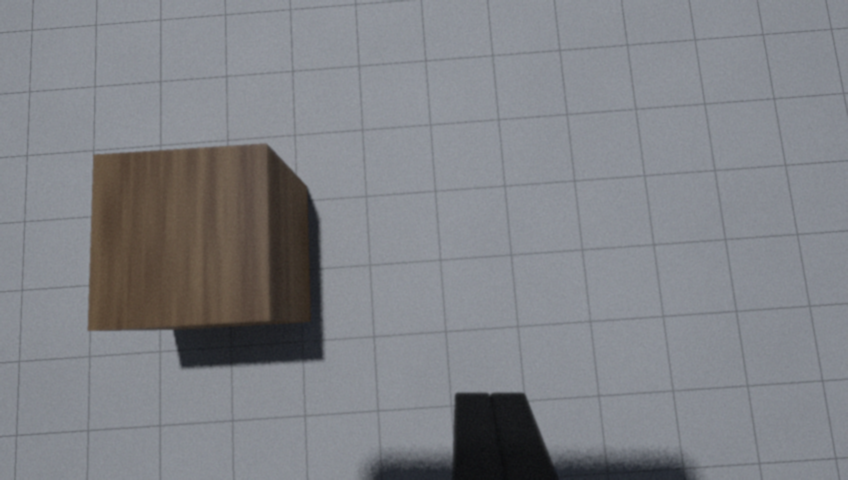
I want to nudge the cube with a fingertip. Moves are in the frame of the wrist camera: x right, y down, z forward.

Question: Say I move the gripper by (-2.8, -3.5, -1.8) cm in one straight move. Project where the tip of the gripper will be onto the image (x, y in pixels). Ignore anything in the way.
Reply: (338, 241)

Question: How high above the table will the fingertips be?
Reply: 3.5 cm

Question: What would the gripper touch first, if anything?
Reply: Nothing

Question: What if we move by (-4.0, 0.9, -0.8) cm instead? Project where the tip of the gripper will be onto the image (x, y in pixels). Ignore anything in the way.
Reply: (283, 470)

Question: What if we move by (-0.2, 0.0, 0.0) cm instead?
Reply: (480, 413)

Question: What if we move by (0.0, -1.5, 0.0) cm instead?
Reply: (488, 341)
